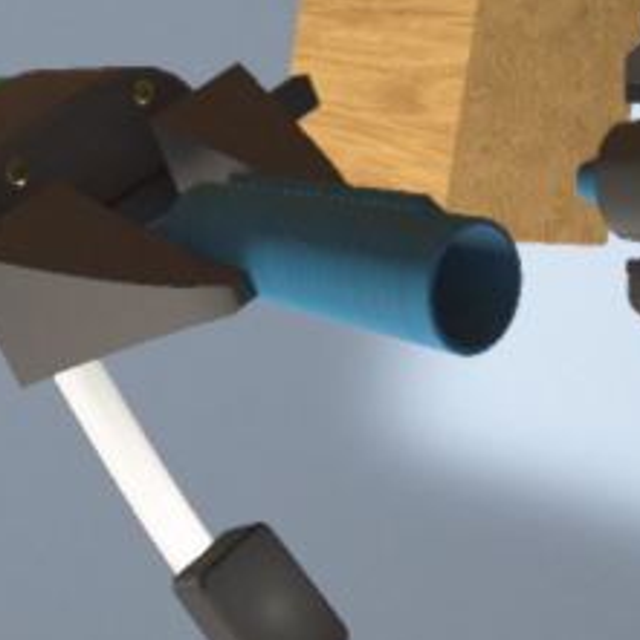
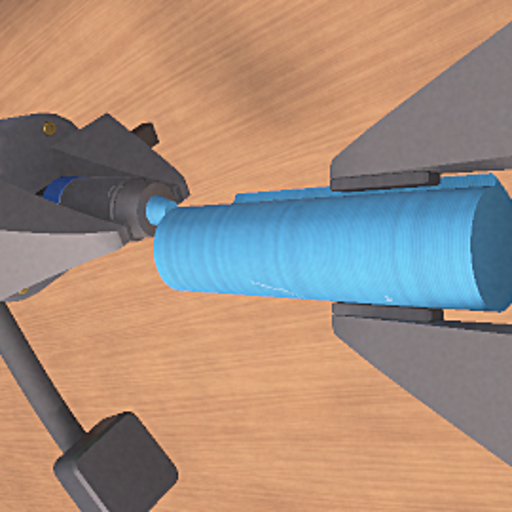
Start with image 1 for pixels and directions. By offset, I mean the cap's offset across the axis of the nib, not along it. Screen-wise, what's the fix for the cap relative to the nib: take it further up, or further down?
Take it further up on the screen.
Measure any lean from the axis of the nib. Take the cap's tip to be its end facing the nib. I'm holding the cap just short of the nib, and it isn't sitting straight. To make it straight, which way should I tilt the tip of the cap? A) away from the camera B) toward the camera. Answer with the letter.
A
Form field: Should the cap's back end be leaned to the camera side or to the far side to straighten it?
The back end should be leaned 3° to the camera side.
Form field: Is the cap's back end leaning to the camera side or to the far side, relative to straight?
The back end leans 3° to the far side.
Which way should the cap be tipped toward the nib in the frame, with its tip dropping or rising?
rising
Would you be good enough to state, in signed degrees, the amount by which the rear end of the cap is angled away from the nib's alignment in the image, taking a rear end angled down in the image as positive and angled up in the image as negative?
-5°
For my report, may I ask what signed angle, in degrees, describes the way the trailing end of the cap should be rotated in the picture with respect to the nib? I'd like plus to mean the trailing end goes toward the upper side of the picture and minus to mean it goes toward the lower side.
-5°
